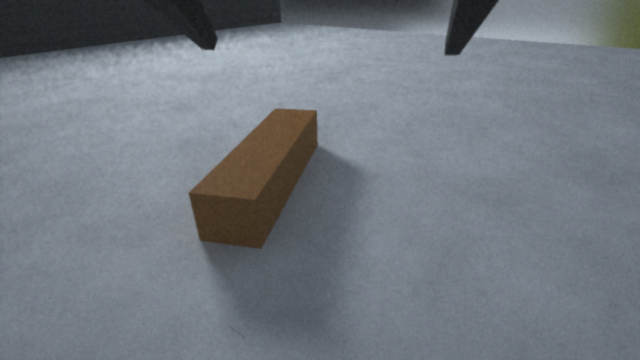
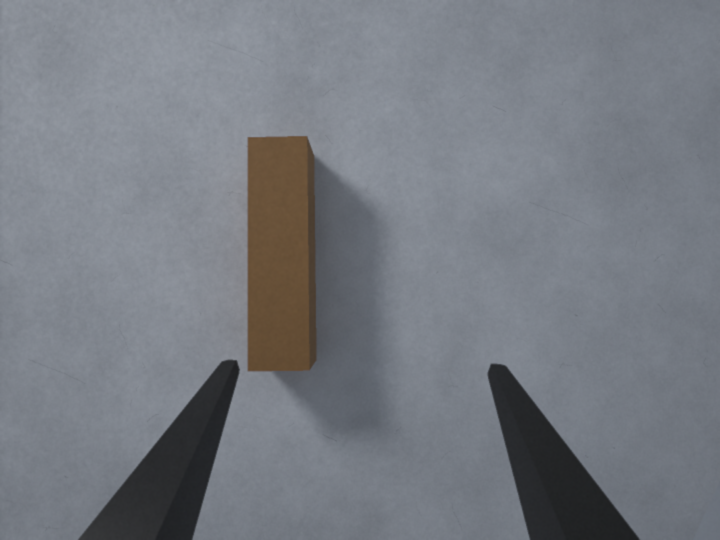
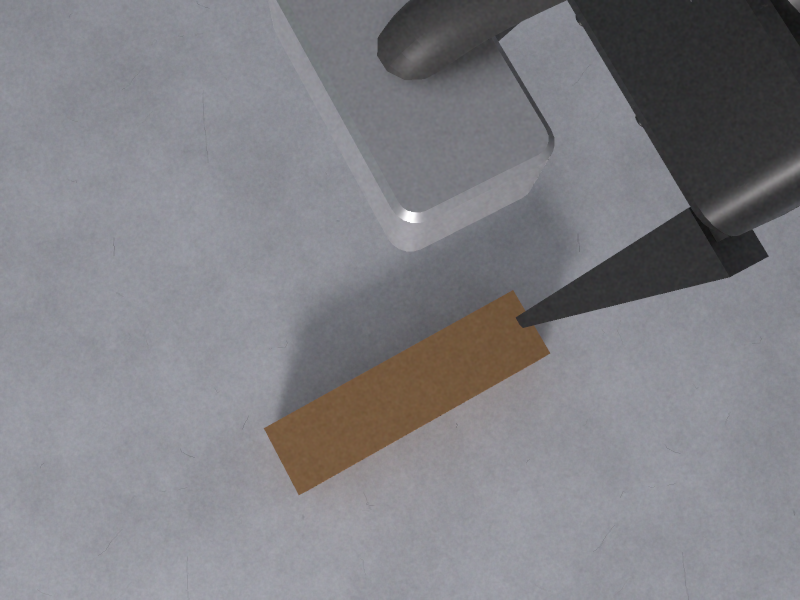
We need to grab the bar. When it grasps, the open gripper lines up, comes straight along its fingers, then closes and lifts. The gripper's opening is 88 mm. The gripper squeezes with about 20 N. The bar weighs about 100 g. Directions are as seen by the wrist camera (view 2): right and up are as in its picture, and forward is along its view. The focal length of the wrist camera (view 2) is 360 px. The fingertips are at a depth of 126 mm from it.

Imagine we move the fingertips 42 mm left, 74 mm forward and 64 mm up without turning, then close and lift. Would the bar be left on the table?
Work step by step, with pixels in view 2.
Open fingertips: (207, 215) and (365, 217)
Their height above the table: 20 mm
Way in: clear.
The fingers overlap it by 13 mm from their tips.
Width at the pads: 31 mm
Once gripped, the pads press on it head-on.
Weight: about 100 g
Center of mass: (283, 254)
The pads can hold that.
Answer: No
